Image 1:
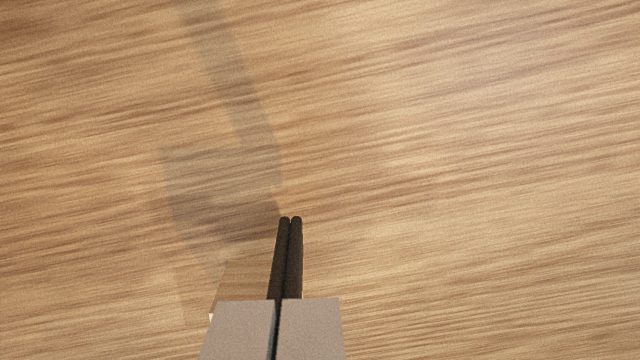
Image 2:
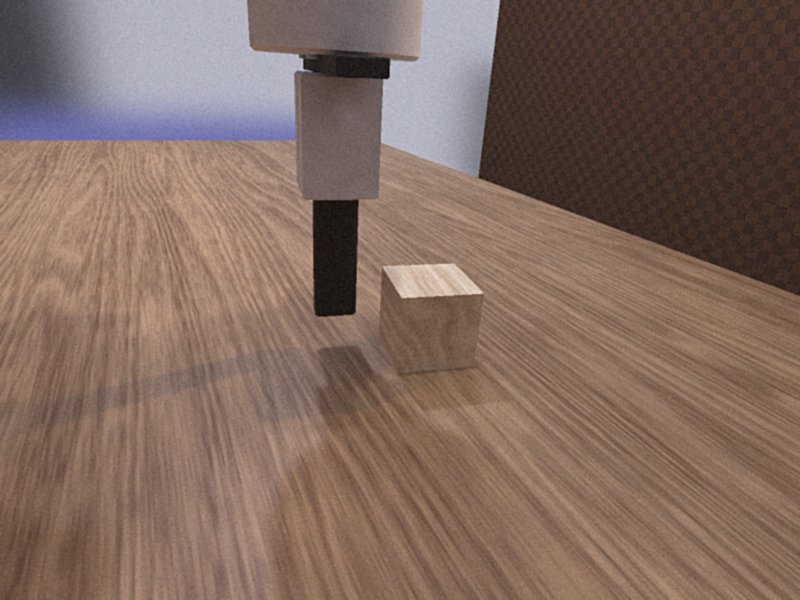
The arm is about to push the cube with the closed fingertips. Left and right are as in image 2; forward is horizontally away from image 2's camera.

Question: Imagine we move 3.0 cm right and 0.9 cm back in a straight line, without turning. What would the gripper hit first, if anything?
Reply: The cube
